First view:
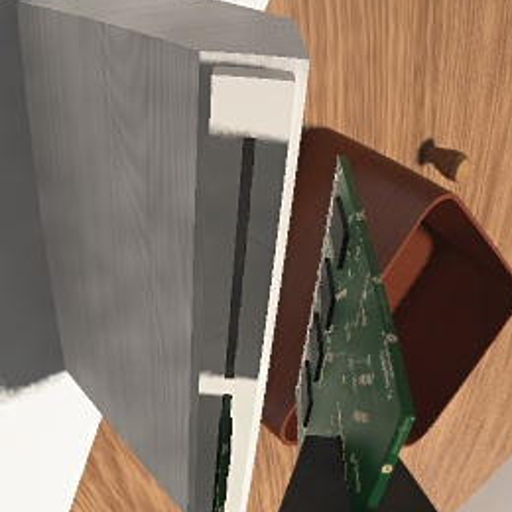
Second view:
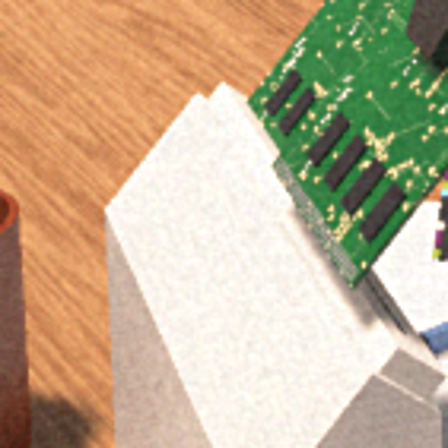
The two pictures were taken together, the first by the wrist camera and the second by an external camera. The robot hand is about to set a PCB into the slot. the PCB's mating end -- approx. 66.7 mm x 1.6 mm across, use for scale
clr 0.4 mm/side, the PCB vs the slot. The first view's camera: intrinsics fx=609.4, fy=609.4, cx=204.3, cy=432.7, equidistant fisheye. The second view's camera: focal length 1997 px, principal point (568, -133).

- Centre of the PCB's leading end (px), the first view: (318, 289)
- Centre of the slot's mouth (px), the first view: (238, 274)
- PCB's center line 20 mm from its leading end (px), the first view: (325, 347)
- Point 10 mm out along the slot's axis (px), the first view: (237, 300)
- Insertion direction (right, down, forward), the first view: [0.07, -0.76, 0.64]
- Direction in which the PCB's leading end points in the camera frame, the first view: [0.07, -0.76, 0.64]
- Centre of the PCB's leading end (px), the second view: (309, 225)
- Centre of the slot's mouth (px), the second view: (359, 268)
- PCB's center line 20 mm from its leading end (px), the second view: (360, 159)
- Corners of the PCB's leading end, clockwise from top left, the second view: (271, 168), (275, 171), (352, 288), (347, 285)
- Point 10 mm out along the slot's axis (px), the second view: (384, 236)
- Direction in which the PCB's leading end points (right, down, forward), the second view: [-0.61, 0.79, -0.03]
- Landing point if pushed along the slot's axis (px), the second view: (303, 233)
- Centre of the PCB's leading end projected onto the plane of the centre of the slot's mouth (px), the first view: (317, 282)
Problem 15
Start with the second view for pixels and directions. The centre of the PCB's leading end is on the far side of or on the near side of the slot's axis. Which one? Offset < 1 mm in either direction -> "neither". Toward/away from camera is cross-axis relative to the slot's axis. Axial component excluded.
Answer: Near side
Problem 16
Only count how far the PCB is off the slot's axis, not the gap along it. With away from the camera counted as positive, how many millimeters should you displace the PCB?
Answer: 8.9 mm
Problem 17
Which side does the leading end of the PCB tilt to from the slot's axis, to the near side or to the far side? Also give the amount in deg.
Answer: 0°
